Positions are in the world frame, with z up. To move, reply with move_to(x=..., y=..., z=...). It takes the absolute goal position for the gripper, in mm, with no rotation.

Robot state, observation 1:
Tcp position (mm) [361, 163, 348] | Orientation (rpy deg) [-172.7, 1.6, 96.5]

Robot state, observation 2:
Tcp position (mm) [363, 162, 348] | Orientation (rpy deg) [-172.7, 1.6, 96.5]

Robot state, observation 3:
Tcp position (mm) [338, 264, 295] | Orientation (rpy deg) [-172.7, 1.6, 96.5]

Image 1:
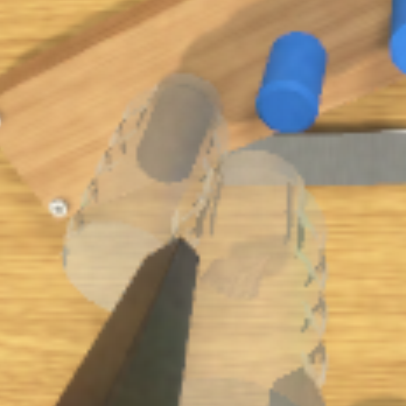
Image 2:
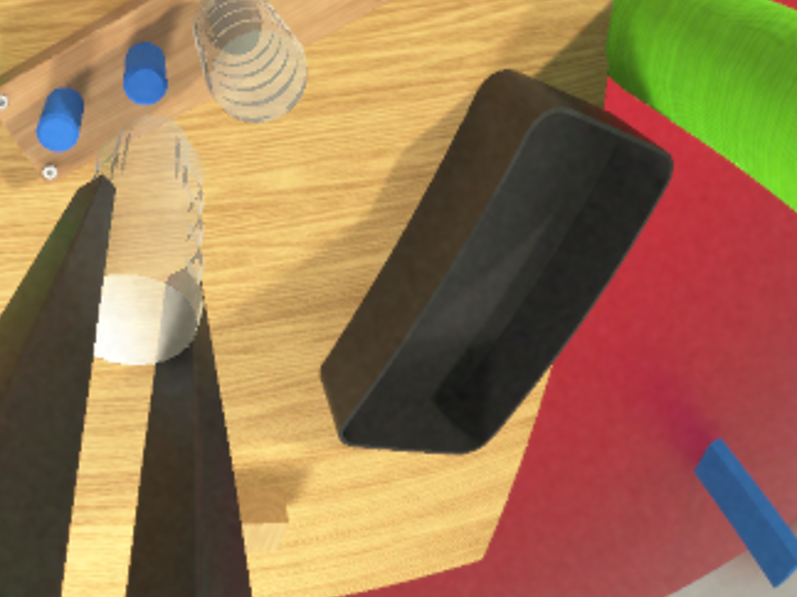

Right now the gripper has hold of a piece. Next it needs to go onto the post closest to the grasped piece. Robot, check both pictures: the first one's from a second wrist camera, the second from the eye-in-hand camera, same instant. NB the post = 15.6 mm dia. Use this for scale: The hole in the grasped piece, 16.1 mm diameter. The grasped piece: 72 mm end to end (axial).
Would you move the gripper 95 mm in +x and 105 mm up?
move_to(x=433, y=264, z=400)
